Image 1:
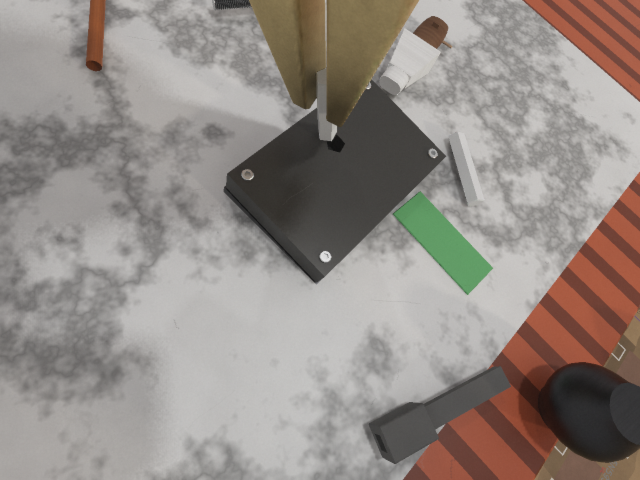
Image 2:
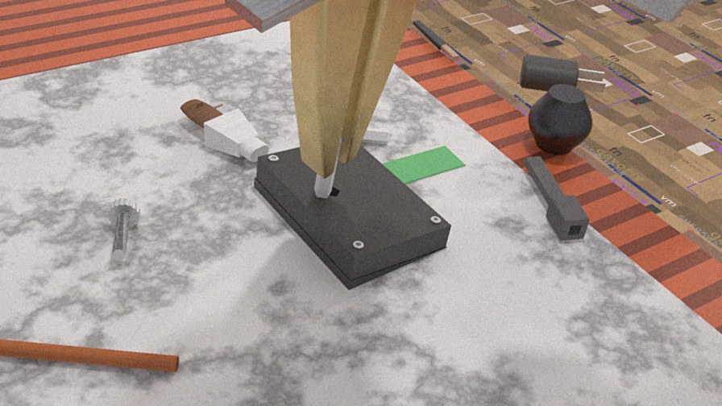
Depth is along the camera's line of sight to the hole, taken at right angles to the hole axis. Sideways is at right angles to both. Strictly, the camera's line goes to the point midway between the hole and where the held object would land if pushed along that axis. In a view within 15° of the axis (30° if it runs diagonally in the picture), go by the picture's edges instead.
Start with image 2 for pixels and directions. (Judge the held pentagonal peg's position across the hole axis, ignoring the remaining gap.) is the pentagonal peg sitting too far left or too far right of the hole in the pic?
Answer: too far left
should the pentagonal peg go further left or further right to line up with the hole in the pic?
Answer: further right
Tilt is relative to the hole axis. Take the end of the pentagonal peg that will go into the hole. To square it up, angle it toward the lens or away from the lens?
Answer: Toward the lens
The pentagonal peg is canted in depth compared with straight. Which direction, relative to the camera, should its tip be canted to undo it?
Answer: Toward the camera
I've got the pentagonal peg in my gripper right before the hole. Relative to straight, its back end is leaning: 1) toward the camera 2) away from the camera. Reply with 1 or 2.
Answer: 1
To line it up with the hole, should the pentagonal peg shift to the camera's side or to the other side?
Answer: the other side
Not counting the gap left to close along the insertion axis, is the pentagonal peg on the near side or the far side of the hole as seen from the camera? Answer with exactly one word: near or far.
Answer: near
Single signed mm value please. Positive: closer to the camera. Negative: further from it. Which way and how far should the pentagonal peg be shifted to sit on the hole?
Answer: -4
